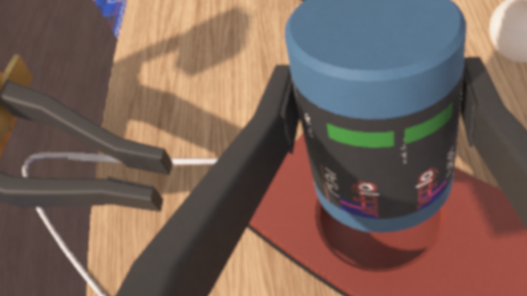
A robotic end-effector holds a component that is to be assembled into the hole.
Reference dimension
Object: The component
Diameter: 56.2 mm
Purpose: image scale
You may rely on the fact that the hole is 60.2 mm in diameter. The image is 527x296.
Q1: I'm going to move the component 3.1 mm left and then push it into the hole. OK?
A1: Not yet. Swing the component's back end 16° toward the camera, pivoting on its lower end. Then make that move, and slide it straight in.
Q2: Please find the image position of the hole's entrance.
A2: (379, 210)
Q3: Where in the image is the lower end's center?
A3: (383, 178)
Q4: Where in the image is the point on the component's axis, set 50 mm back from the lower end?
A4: (378, 89)
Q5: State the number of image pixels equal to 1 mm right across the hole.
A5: 2.0
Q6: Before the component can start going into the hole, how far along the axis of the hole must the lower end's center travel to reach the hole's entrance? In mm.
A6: 44.6 mm
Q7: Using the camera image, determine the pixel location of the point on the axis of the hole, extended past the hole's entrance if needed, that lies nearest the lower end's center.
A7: (376, 178)
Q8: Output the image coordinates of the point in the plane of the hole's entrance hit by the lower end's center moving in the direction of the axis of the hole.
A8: (386, 210)
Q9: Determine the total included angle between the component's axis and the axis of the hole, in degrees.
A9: 16°
